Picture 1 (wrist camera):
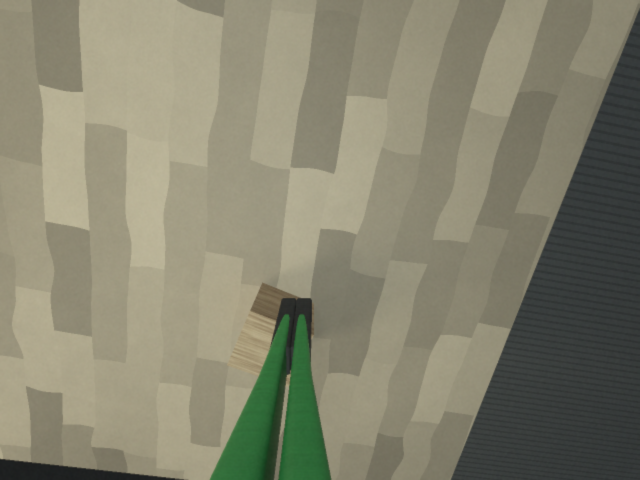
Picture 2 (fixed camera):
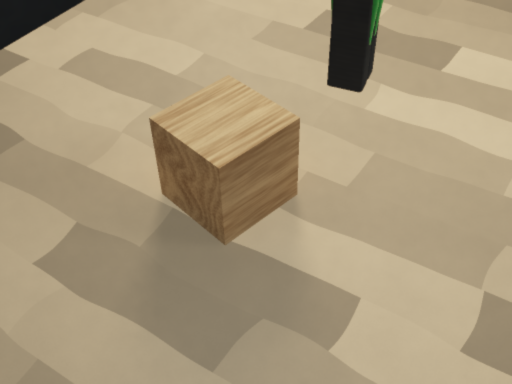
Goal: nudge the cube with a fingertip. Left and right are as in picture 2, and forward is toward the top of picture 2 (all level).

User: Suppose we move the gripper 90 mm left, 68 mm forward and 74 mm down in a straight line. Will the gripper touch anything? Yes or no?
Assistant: Yes
